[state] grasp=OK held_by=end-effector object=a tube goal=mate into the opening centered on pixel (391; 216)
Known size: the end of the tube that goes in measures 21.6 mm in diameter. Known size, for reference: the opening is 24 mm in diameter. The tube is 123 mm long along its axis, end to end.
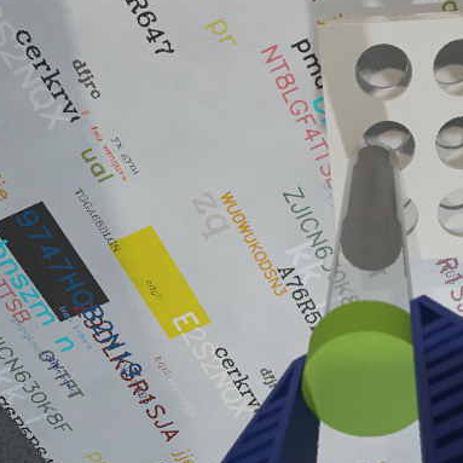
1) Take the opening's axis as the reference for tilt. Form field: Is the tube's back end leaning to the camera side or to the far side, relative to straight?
The back end leans 2° to the far side.

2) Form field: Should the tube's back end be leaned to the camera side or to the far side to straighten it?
The back end should be leaned 2° to the camera side.

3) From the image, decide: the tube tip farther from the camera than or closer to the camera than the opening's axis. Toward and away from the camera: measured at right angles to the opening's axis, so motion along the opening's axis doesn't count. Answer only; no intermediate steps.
Closer

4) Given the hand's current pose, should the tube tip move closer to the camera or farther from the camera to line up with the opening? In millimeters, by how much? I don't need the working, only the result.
Farther, 26.8 mm

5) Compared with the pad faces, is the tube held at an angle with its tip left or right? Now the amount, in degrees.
Right, 2°

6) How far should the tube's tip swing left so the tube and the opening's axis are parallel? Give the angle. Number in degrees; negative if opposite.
0
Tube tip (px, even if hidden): (373, 164)
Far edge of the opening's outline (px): (392, 240)
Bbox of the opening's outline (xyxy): [365, 191, 418, 240]
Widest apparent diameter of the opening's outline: 53 px
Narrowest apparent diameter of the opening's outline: 49 px
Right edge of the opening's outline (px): (418, 215)
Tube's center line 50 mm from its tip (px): (372, 217)
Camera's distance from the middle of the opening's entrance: 23.1 cm
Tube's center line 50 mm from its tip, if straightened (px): (372, 211)
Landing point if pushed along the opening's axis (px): (373, 160)
